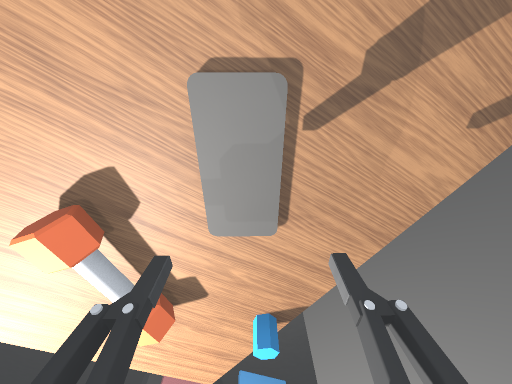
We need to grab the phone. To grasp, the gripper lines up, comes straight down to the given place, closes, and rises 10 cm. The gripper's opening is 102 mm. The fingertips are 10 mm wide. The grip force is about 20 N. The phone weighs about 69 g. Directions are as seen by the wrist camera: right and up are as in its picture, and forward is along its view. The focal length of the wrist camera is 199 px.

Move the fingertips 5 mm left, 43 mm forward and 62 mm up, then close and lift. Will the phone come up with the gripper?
Yes.

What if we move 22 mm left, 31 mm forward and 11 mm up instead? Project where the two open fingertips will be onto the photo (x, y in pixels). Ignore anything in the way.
[161, 234] and [288, 232]

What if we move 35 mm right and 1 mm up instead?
[225, 259] and [383, 257]

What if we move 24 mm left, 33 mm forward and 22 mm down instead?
[159, 273] and [284, 271]

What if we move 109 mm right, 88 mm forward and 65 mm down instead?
[305, 292] and [399, 291]
